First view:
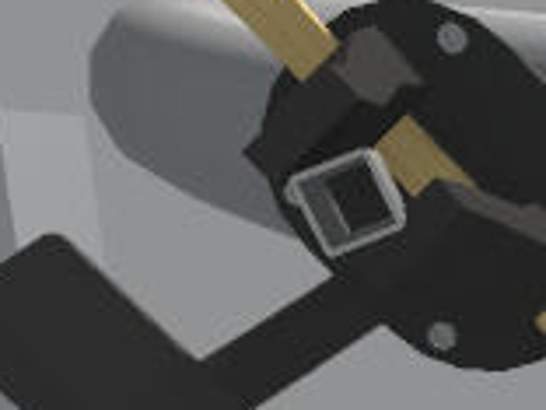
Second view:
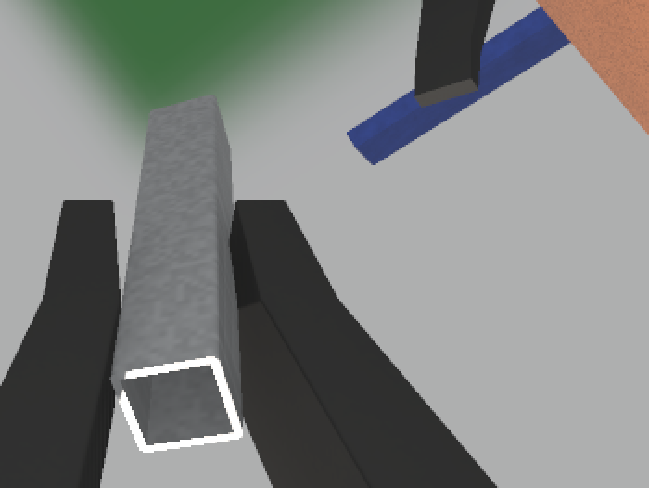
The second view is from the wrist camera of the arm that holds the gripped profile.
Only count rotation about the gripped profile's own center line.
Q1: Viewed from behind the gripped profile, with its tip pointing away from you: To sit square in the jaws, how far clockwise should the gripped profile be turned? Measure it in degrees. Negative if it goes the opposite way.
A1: 20

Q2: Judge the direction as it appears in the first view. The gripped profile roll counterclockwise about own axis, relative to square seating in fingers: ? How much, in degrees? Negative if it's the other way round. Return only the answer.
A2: -20
